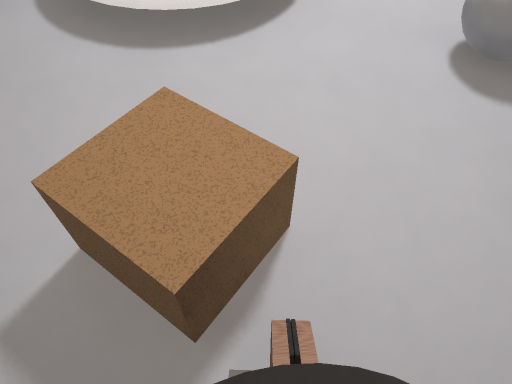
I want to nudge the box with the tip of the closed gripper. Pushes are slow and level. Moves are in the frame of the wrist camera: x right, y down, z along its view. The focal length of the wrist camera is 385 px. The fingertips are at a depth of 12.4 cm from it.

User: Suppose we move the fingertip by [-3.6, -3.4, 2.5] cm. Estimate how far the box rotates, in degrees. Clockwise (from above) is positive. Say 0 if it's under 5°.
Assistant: 0

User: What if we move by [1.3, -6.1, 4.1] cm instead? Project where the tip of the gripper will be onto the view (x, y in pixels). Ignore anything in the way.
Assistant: [311, 163]

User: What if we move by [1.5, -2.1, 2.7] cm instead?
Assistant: [322, 262]
